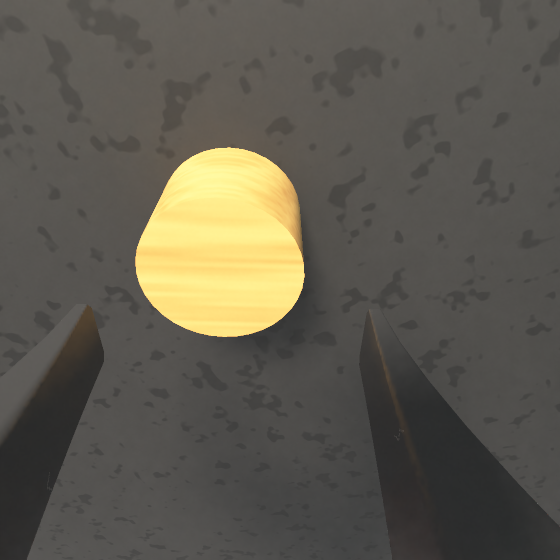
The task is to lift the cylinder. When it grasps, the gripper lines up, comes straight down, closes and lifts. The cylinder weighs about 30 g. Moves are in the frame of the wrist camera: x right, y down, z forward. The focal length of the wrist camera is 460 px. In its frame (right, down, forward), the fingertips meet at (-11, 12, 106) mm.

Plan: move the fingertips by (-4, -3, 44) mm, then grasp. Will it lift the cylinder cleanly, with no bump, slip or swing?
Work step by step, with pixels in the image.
Open fingertips: (140, 307) and (326, 310)
Their height above the table: 14 mm
Way in: clear.
The fingers overlap it by 19 mm from their tips.
They only catch its edge, so the first finger pushes it aside.
Answer: No.
